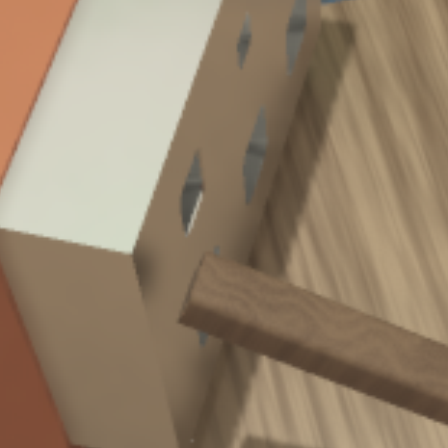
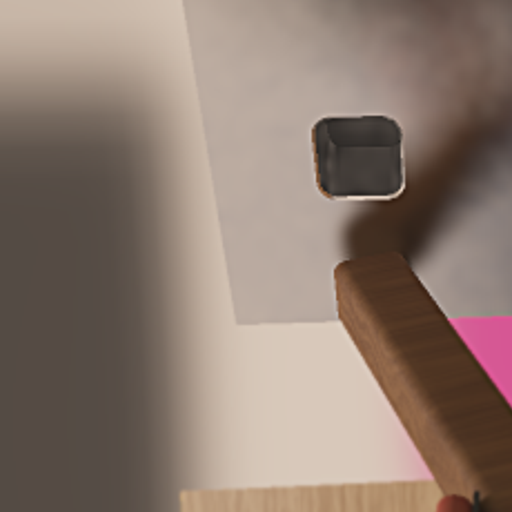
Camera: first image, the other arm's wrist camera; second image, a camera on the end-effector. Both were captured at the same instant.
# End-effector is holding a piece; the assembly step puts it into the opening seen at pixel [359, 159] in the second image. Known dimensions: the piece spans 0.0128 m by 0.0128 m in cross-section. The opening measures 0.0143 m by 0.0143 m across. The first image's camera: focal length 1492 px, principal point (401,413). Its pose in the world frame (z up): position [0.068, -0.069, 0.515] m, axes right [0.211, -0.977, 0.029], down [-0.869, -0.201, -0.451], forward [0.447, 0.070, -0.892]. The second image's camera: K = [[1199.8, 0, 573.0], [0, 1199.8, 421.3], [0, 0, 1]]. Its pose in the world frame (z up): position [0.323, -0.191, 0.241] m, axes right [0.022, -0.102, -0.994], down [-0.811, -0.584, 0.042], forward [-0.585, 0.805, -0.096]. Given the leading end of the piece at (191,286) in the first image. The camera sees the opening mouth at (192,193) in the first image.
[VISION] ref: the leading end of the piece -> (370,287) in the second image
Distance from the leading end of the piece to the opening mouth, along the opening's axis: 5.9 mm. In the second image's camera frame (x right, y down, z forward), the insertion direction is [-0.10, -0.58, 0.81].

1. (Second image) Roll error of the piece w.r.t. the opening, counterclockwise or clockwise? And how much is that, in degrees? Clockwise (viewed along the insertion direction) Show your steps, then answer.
Across its tip, its midline runs from (335,294) to (404,280)
Matched to the opening, that would run from (335,294) to (404,280)
So it's rolled about 0°
Answer: 0°
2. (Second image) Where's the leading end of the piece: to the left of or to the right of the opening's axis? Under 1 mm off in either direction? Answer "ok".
right
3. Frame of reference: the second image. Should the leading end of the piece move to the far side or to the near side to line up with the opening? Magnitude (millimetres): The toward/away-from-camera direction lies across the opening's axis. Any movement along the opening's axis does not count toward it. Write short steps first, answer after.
The second image: tip at (370,287), opening at (359,159)
The first image: tip at (191,286), opening at (192,193)
Let g be the gap along the axis, d the offset away from the second image's camera, and s the offset to the right in the second image
s ≈ 3.8 mm
In the second image it looks 22.0 mm out along the axis: 0.4 g + 0.92 d - 0.02 s = 22.0
In the first image it looks 3.0 mm out along the axis: 0.97 g - 0.16 d + 0.17 s = 3.0
Solving: g = 6.0 mm, d = 21.4 mm
Answer: 21.4 mm to the near side
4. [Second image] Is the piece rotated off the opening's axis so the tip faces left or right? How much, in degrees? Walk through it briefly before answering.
Tip at (370,287)
50 mm back along its center line: (472,442)
If it were straight, that would be at (358,457)
The difference has a component of 112.8 px right
At about 6.85 px/mm, that's 112.8 / 6.85 = 16.5 mm
Its back end leans asin(16.5 / 50) = 19° that way, so its tip points left
Answer: 19° left
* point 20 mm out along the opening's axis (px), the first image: (285,211)
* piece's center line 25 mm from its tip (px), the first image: (305,330)
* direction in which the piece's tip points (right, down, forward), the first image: [-0.91, -0.35, -0.23]
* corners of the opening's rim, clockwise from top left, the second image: (312,119), (398,118), (403,196), (321,198)
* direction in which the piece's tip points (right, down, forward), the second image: [-0.43, -0.54, 0.72]
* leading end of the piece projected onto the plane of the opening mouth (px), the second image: (371,271)
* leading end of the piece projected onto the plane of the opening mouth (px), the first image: (163,280)
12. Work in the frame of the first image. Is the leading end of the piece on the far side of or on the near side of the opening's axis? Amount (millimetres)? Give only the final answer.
11.1 mm to the near side
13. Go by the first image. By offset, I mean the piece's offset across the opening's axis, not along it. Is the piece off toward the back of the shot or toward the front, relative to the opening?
Toward the front
